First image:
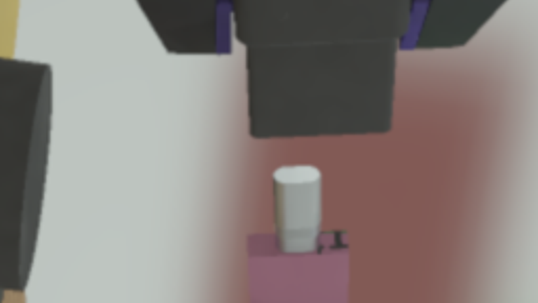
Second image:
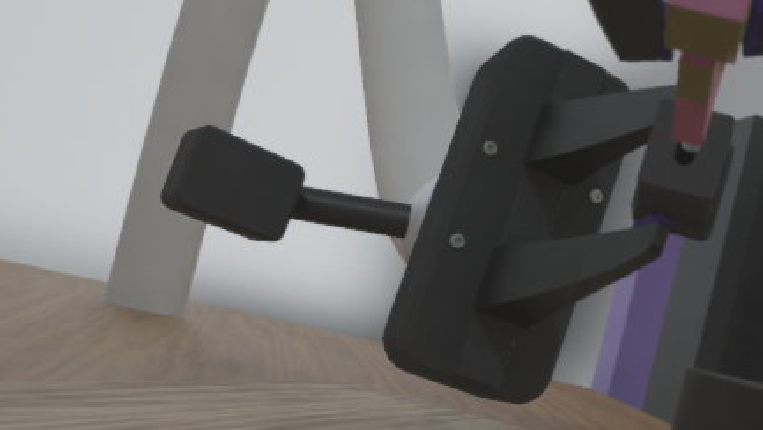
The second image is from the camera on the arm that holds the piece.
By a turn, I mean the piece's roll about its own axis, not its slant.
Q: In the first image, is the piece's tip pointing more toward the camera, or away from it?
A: toward
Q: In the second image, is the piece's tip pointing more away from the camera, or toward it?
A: away
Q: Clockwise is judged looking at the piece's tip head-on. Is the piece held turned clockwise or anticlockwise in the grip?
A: anticlockwise
